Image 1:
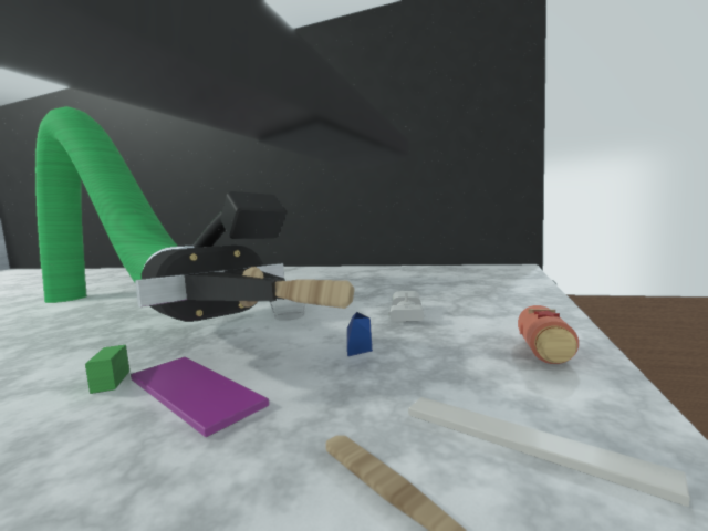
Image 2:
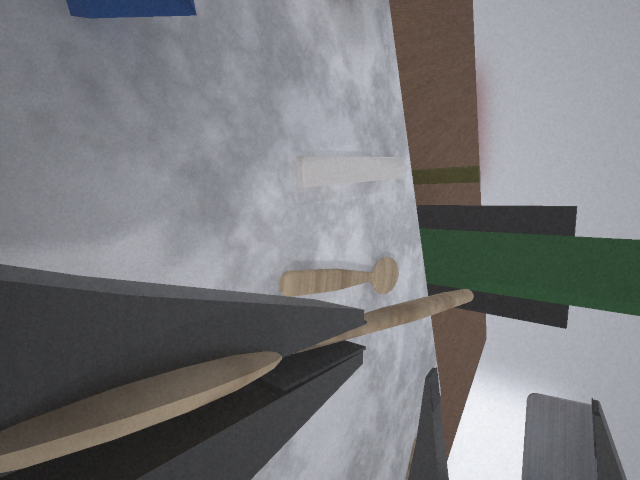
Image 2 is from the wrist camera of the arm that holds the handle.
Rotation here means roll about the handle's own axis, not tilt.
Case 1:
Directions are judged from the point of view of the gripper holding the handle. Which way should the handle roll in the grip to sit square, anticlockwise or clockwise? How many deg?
18° clockwise
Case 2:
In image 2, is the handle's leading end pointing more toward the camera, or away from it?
away
